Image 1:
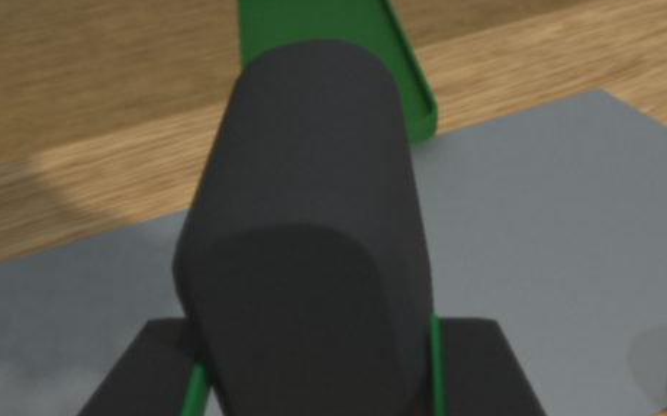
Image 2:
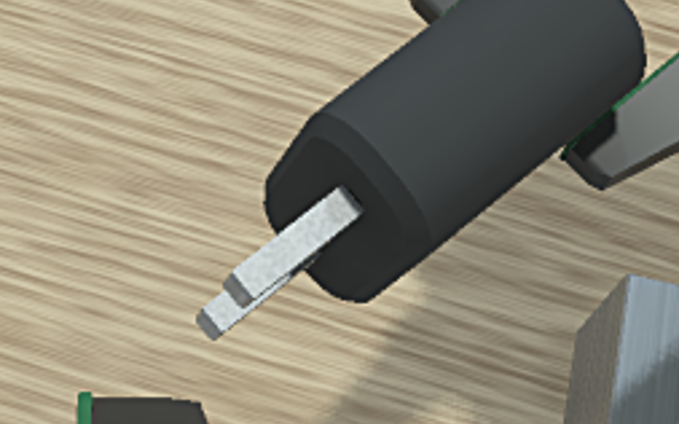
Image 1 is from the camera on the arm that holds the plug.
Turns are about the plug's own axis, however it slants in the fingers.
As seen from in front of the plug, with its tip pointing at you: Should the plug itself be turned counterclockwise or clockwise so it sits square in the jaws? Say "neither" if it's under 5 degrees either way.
counterclockwise
